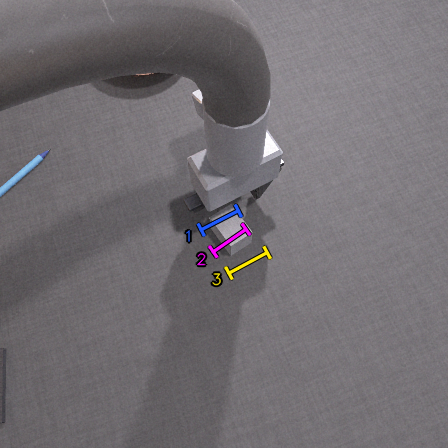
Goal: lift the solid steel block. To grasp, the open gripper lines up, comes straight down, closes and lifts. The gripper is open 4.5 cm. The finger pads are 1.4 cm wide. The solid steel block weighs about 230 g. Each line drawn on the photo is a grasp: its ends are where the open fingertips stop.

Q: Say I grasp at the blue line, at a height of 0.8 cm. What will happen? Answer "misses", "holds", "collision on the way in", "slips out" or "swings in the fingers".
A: holds

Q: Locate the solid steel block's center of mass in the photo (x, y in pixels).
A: (230, 230)
